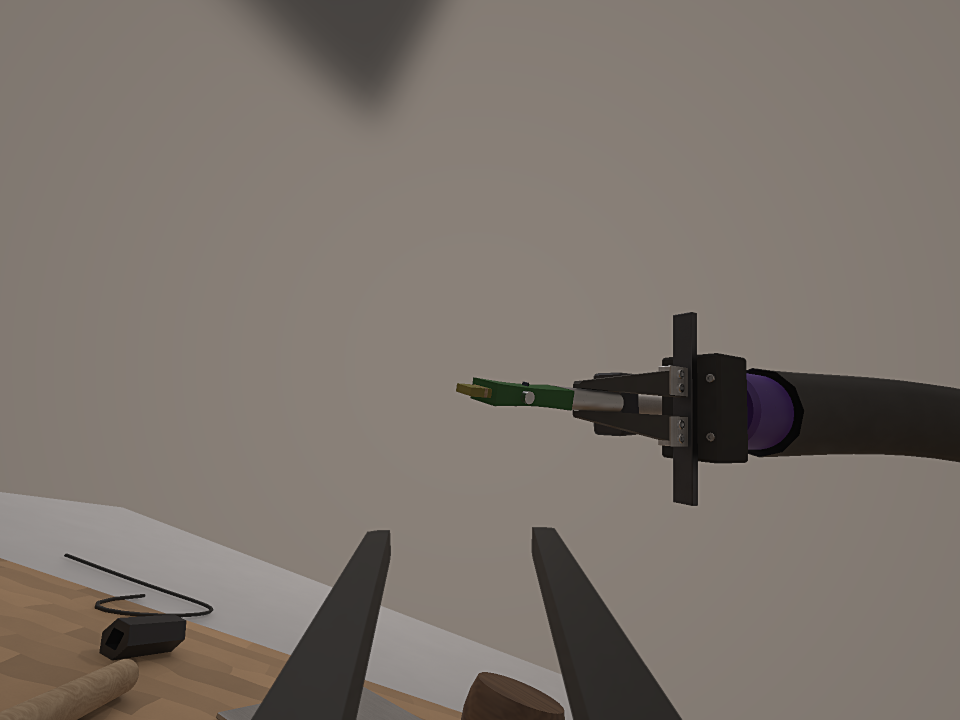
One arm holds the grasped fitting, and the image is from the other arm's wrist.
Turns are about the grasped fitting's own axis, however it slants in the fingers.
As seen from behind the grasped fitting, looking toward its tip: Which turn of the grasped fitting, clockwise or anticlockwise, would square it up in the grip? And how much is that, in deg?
10.4 deg clockwise

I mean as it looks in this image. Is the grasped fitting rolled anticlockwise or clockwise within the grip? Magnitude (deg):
10.4 deg clockwise

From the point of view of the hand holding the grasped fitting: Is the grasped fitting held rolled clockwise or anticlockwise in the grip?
Anticlockwise

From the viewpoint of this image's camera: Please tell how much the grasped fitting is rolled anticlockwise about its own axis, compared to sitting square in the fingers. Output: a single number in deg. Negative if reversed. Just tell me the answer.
-10.4
